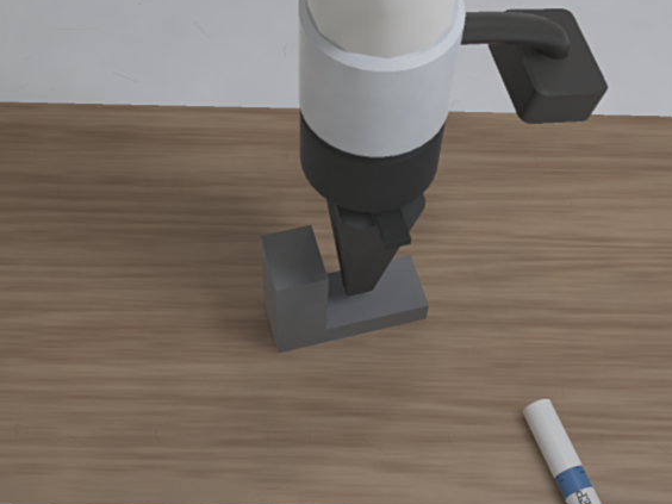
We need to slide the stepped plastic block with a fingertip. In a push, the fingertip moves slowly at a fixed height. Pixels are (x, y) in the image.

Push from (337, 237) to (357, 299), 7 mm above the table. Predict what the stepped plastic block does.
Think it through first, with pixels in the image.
In the image, it goes mostly down.
The center of mass is at (319, 293). Projected to the push's height, it's at (318, 310).
The push's line passes right of the center of mass.
Pushing down, right of the center of mass, turns it clockwise.
Answer: It slides, and turns clockwise by about 25° (seen from above).
